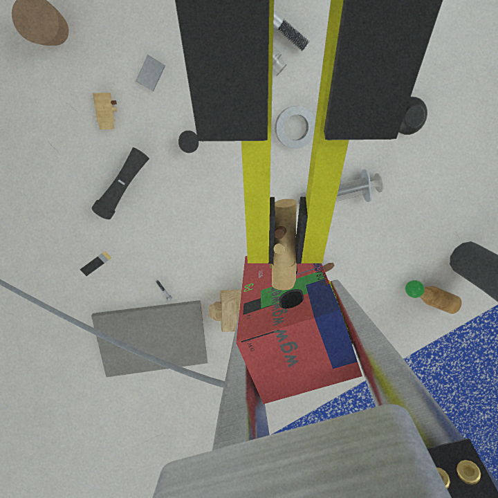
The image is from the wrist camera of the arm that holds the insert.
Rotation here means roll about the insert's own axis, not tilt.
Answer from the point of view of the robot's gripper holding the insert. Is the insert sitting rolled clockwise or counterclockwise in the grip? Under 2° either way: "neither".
clockwise
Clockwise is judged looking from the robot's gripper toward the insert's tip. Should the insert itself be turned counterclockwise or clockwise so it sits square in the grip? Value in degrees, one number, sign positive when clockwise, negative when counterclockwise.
-13
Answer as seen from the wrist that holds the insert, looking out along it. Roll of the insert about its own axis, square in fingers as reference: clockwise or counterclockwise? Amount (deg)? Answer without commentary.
clockwise, 13°
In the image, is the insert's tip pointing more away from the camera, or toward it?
away
